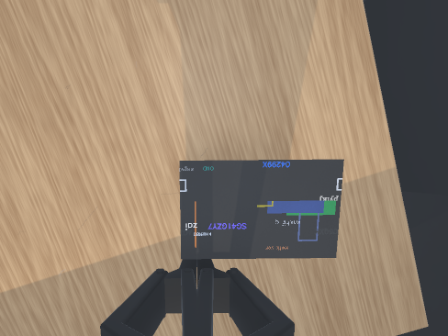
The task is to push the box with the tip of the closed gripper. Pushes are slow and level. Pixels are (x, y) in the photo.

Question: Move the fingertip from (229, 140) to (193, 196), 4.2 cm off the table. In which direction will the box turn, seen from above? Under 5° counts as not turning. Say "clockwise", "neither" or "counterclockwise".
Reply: counterclockwise
